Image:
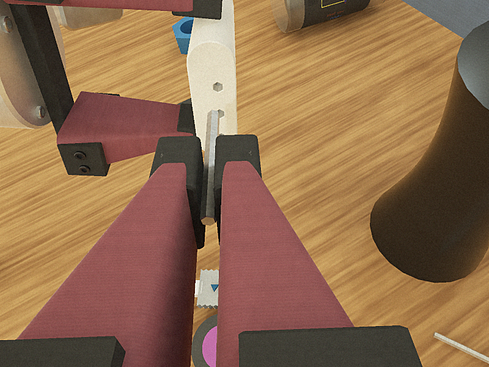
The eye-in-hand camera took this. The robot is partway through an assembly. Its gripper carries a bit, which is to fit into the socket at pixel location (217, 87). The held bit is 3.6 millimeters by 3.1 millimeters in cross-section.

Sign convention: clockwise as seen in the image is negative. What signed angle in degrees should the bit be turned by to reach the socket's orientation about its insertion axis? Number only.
-11
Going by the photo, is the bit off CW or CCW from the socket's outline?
It's off 11° CCW.
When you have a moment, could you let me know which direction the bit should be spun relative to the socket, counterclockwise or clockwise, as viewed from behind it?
Clockwise
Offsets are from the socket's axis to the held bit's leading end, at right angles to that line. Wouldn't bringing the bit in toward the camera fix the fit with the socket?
No
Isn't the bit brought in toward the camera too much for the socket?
Yes
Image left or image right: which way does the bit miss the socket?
Image left
